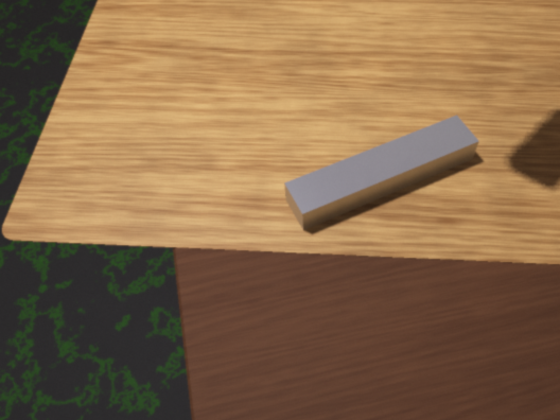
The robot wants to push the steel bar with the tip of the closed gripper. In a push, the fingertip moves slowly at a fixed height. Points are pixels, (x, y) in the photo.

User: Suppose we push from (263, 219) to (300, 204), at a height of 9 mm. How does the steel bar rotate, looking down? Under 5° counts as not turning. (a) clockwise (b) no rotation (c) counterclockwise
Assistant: b
